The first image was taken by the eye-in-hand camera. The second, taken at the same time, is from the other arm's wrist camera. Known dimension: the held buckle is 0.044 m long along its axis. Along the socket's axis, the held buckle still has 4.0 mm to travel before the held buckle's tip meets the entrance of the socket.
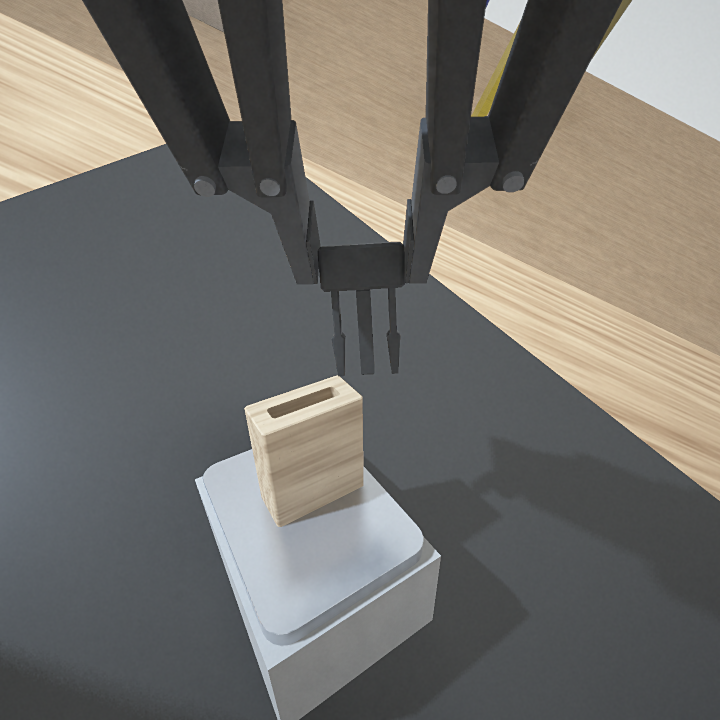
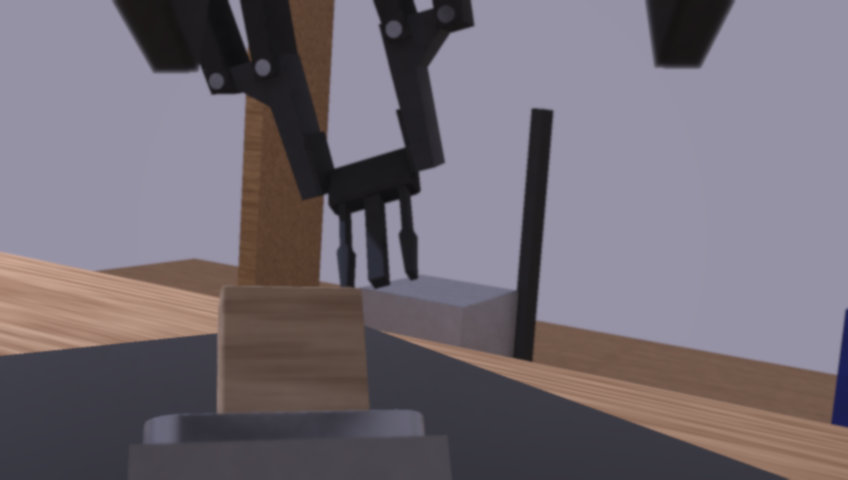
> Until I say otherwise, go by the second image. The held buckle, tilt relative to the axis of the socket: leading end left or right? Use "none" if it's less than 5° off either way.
none
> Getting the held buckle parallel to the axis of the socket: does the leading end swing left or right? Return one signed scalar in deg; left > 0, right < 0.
-1
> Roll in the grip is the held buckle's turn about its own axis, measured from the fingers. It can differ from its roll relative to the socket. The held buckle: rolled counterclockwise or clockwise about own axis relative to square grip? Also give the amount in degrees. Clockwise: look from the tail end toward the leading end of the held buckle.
0°
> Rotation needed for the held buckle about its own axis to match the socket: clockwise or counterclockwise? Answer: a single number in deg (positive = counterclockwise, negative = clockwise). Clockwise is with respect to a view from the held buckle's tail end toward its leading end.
34
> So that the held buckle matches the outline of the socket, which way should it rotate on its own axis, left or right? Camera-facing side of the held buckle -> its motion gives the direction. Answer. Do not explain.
right
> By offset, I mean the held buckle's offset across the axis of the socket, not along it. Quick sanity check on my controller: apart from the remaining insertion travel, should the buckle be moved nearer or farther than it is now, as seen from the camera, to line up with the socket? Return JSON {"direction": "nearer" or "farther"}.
{"direction": "nearer"}
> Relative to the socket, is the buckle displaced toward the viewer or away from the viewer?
Away from the viewer
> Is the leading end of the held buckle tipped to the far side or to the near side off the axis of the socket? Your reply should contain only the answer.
near side
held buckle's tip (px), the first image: (368, 372)
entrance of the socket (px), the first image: (304, 401)
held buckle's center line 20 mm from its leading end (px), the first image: (364, 316)
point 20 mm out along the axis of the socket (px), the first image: (299, 348)
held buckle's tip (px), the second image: (379, 284)
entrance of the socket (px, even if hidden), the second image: (289, 299)
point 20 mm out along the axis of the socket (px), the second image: (287, 231)
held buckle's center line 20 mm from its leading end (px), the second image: (375, 225)
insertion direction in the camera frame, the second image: [0.09, 0.90, -0.43]
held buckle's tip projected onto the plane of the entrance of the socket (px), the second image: (380, 297)
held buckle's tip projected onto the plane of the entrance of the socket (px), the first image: (368, 382)
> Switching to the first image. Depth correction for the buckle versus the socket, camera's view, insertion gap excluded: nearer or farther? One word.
nearer
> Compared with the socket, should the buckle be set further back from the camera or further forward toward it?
Further forward
